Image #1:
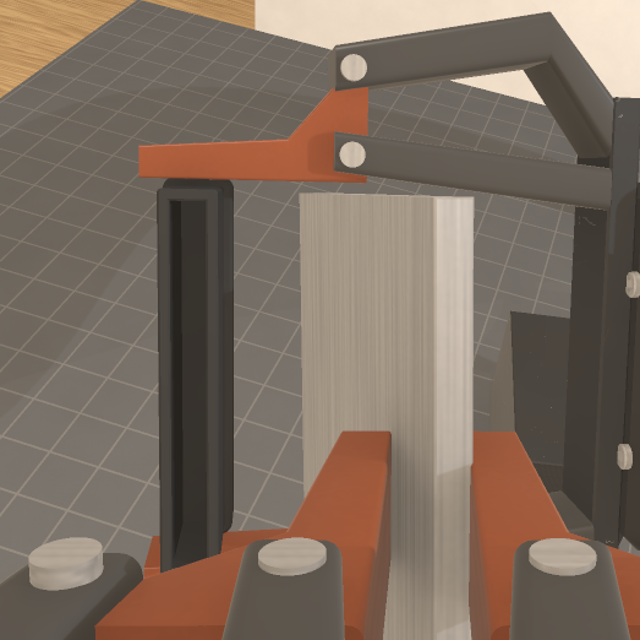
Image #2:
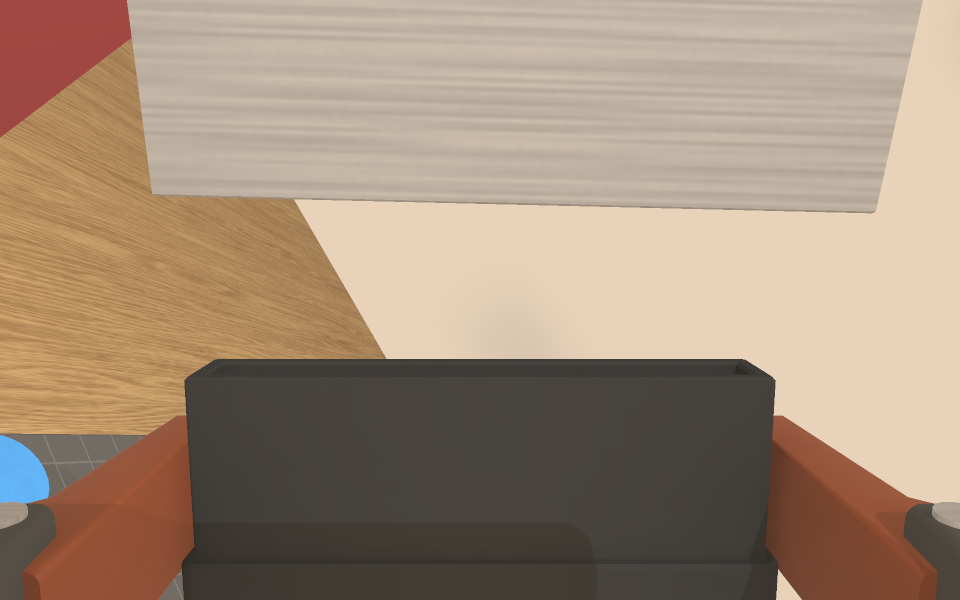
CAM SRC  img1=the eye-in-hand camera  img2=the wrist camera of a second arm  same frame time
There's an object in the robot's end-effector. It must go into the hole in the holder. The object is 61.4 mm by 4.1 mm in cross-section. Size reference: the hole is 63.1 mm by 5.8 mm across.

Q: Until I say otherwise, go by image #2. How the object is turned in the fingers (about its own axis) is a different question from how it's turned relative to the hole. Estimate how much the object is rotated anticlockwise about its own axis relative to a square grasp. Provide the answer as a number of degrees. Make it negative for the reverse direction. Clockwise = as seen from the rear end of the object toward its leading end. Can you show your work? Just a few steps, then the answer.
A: Across its leading end, its midline runs from x=162, y=191 to x=863, y=208
Square in the fingers, that would run from x=163, y=190 to x=864, y=209
So it's rolled about 1° anticlockwise
Answer: 1
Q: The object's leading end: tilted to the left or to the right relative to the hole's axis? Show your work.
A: Leading end at x=517, y=200
10 mm back along its center line: x=522, y=80
If it were straight, that would be at x=517, y=81
The difference has a component of 3.9 px to the right
At about 11.9 px/mm, that's 3.9 / 11.9 = 0.3 mm
Its rear end leans asin(0.3 / 10) = 2° that way, so its leading end points to the left
Answer: left
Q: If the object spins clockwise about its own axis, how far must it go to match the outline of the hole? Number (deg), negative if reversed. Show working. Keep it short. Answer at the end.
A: Across its leading end, its midline runs from x=162, y=191 to x=863, y=208
Matched to the hole, that would run from x=165, y=189 to x=866, y=210
So it's rolled about 1° anticlockwise
Answer: 1
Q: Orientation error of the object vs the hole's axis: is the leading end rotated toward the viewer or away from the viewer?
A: away
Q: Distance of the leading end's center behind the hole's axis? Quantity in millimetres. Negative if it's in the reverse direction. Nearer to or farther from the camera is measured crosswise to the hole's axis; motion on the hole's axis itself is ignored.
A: -20.0
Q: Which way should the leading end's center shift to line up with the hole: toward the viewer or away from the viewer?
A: away
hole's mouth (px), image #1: x=188, y=389
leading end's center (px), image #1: x=315, y=398
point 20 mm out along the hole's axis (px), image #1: x=176, y=423
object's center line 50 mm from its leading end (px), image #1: x=446, y=508
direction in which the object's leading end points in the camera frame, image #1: [-0.40, -0.09, 0.91]
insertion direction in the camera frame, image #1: [-0.20, -0.12, 0.97]
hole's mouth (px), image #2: x=480, y=367
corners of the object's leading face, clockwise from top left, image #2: x=152, y=196, x=171, y=186, x=851, y=203, x=875, y=213
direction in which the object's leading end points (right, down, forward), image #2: [-0.03, 0.94, 0.35]
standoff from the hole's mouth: 20.0 mm
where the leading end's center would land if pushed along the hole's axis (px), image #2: x=515, y=420
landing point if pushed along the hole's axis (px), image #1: x=309, y=368
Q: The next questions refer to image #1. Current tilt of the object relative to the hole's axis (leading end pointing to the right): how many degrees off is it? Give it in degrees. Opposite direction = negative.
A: -12
